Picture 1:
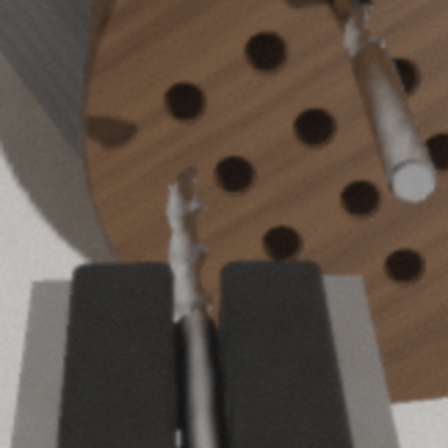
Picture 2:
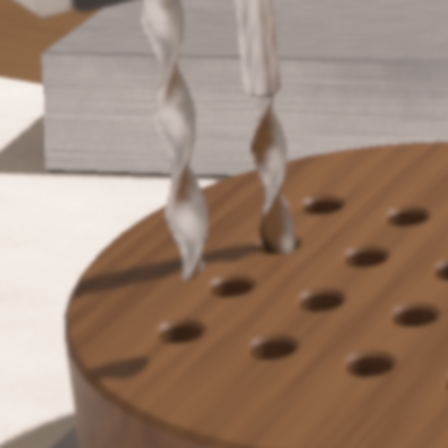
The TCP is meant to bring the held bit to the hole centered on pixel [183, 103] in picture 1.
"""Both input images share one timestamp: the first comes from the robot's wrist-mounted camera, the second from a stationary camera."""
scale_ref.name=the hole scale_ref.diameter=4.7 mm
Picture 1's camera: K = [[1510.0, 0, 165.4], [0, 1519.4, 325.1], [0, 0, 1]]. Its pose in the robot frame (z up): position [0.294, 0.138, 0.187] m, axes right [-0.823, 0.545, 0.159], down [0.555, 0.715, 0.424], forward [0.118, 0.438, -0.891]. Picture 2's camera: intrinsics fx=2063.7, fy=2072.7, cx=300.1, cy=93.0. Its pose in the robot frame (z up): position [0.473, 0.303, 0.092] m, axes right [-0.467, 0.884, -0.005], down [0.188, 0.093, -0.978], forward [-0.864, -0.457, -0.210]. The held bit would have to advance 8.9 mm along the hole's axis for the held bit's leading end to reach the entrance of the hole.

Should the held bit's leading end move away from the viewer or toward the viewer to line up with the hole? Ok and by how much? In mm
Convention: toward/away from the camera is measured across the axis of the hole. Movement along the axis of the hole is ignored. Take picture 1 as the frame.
toward, 5 mm

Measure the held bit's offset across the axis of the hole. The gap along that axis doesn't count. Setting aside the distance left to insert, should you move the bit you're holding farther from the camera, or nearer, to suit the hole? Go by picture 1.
Nearer

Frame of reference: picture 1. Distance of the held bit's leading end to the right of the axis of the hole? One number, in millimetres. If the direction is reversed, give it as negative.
0

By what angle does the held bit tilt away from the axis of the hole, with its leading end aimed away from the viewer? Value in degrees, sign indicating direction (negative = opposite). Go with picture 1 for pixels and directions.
1
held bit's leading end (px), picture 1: (184, 179)
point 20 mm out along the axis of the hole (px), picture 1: (187, 179)
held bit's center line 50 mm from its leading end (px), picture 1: (202, 429)
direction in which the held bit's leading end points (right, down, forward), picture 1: [-0.02, -0.49, 0.87]
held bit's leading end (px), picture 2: (193, 271)
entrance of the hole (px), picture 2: (180, 331)
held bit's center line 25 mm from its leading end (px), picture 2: (164, 34)
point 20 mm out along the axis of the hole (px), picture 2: (158, 153)
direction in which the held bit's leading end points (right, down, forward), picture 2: [0.09, 0.94, 0.33]
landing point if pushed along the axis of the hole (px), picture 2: (202, 350)
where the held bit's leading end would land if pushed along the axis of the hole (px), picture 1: (182, 145)

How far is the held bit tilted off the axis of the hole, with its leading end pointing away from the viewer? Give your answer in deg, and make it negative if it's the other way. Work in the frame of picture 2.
-1

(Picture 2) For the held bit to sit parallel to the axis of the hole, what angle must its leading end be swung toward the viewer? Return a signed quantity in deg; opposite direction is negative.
-1
